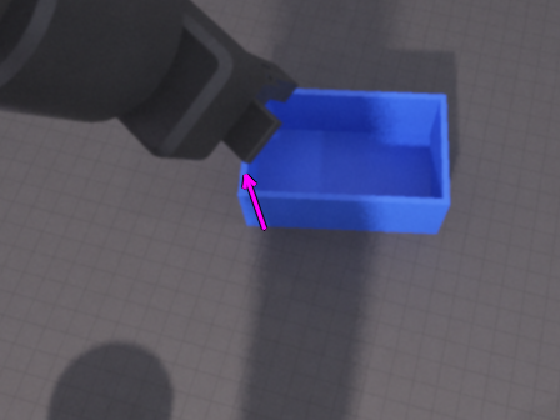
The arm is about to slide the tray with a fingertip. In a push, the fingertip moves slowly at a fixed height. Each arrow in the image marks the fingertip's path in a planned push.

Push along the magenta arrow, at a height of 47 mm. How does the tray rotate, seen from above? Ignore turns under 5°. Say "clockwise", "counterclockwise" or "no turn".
clockwise
